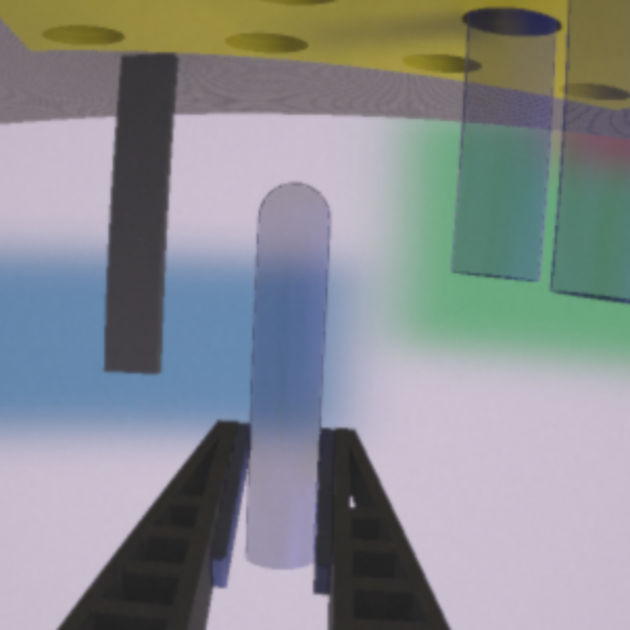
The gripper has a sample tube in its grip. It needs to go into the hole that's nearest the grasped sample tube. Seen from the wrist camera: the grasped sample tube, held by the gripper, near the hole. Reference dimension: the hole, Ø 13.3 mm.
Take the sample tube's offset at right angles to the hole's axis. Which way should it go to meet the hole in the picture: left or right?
Left
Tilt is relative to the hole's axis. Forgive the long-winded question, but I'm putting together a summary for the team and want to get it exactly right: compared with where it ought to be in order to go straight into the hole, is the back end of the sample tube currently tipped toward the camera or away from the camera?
Toward
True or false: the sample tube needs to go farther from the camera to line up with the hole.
False
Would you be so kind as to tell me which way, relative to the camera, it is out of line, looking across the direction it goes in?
Away from the camera
